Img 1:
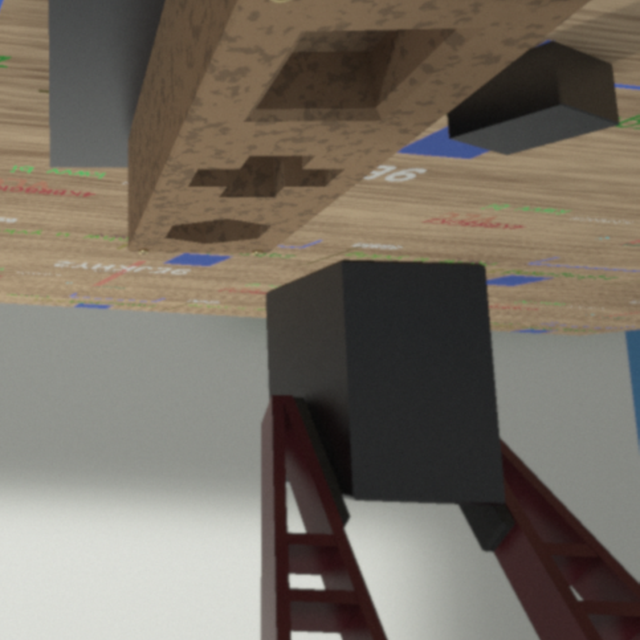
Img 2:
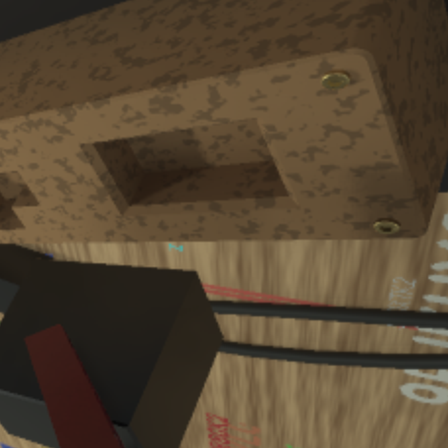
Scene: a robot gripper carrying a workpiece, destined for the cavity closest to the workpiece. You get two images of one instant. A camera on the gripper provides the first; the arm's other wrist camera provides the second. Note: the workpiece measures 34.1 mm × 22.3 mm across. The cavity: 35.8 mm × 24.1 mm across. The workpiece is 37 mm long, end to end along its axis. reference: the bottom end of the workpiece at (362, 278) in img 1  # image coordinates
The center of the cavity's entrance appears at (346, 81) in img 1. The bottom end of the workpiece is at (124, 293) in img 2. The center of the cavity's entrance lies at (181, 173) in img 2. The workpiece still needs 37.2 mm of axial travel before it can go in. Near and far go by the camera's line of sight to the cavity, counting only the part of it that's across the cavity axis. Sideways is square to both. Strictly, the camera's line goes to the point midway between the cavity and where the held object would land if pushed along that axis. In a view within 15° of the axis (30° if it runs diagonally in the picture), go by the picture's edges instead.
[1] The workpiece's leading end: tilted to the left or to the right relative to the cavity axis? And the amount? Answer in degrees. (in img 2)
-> 0°

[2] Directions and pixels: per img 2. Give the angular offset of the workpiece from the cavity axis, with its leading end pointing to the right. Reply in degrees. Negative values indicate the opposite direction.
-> 0

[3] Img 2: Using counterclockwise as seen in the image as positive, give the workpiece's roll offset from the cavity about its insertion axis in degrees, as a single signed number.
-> -5

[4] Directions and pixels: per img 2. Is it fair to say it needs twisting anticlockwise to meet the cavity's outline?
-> Yes

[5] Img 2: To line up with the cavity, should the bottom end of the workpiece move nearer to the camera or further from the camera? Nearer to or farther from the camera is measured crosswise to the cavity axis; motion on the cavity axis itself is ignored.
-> nearer

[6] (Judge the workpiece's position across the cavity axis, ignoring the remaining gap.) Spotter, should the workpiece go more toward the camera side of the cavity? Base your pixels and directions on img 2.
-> Yes
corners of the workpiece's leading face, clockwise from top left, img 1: (269, 290), (343, 259), (479, 262), (376, 293)
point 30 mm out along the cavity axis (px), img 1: (355, 238)
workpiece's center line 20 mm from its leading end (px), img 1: (368, 391)
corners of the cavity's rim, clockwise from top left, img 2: (89, 148), (253, 125), (286, 202), (126, 211)
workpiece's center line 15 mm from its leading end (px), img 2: (99, 346)
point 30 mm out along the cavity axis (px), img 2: (138, 266)
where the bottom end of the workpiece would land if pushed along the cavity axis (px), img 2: (179, 177)
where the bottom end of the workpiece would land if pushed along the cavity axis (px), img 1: (350, 83)

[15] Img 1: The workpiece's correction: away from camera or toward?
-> Toward the camera.
